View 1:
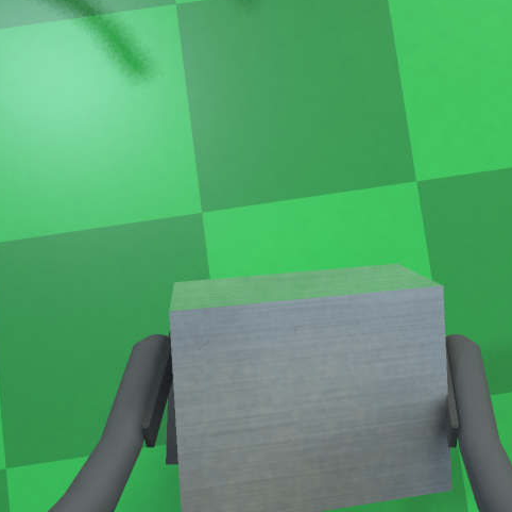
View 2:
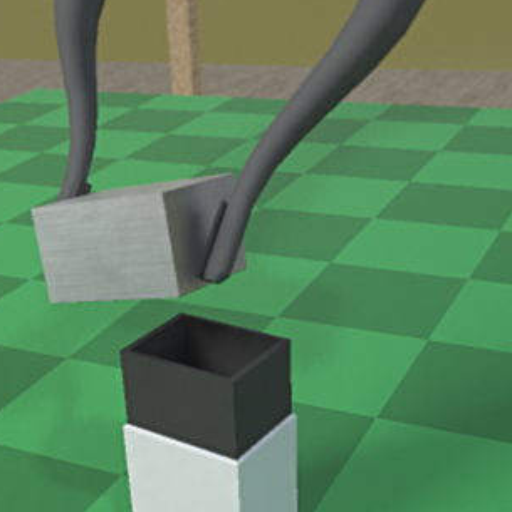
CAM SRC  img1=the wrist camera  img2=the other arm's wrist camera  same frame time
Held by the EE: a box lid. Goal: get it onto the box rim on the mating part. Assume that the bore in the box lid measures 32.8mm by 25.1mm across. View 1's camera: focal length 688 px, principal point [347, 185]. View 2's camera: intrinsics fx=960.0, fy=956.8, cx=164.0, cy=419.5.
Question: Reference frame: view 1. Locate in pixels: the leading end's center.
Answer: [294, 359]
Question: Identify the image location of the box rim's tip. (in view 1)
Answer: [256, 394]
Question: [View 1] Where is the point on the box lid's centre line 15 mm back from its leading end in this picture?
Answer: [309, 389]
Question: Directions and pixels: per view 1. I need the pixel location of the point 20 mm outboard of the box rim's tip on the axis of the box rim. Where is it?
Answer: [239, 421]
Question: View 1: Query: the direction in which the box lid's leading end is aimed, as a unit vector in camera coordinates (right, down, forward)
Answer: [-0.22, -0.03, 0.98]
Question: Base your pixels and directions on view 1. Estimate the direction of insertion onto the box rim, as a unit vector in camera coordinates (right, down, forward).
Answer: [0.00, 0.10, 0.99]
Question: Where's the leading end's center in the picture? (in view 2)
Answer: [149, 286]
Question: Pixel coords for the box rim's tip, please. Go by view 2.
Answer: [204, 344]
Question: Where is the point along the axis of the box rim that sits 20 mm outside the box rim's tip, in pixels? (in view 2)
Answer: [200, 265]
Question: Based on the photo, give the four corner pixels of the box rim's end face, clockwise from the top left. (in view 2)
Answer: [119, 350], [180, 312], [291, 339], [232, 383]
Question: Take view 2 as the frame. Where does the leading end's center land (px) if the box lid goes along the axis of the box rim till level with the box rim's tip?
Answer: [155, 352]
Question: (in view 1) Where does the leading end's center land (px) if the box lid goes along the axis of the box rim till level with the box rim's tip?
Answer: [301, 345]
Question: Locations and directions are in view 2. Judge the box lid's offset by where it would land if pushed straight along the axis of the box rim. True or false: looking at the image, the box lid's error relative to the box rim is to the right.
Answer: False
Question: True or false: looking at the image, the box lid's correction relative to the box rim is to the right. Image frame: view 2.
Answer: True
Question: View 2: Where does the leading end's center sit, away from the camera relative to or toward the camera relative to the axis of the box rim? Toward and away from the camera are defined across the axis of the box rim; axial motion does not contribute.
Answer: toward
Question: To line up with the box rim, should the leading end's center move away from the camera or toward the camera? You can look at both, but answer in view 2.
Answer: away
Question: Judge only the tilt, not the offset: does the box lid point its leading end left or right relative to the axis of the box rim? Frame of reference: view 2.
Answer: right
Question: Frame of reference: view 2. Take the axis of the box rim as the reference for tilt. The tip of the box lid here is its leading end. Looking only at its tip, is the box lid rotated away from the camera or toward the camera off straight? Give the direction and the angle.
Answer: Toward the camera, 14°
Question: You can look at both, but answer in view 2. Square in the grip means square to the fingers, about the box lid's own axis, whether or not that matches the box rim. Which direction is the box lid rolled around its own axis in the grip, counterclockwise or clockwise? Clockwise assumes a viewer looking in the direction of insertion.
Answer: counterclockwise
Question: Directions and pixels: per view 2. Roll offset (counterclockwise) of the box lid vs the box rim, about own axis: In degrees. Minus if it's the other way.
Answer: 4
